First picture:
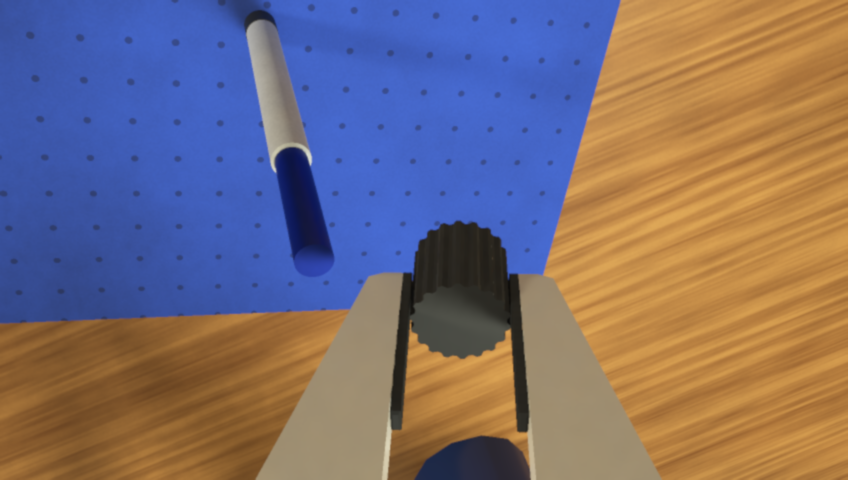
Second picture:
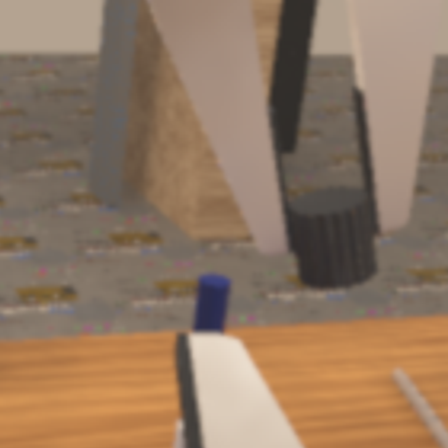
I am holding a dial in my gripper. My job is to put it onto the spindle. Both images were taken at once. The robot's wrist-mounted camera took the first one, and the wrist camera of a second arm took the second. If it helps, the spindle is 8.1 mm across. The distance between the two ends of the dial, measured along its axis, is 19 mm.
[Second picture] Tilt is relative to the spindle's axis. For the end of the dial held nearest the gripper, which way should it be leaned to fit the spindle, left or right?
right

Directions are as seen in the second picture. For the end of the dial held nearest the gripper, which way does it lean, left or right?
left

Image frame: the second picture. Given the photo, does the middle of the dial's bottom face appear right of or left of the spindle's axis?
right

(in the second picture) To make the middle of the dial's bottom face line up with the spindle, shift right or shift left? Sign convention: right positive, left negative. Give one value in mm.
-28.7

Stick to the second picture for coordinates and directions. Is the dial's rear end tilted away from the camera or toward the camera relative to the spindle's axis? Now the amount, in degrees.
4 degrees toward

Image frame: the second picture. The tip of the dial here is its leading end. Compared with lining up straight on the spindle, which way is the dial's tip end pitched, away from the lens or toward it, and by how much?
Away from the lens, 4°

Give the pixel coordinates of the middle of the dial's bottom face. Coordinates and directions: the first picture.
[460, 257]

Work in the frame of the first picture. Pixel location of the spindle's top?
[314, 260]

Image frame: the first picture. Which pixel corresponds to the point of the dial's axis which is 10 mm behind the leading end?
[460, 289]

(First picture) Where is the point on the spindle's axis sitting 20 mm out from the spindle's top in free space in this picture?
[329, 326]

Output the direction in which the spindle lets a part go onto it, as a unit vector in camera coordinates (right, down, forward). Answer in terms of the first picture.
[-0.24, -0.57, 0.79]

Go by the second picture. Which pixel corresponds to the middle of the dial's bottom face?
[337, 274]

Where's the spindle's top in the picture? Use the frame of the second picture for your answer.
[214, 279]

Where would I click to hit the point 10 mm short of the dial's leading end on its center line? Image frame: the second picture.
[332, 236]

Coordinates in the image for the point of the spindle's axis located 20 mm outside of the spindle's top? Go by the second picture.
[224, 202]

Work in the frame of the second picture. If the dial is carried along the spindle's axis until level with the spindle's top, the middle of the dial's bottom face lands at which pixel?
[335, 290]

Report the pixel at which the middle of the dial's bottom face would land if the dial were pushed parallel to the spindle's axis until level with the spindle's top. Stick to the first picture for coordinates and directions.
[455, 246]
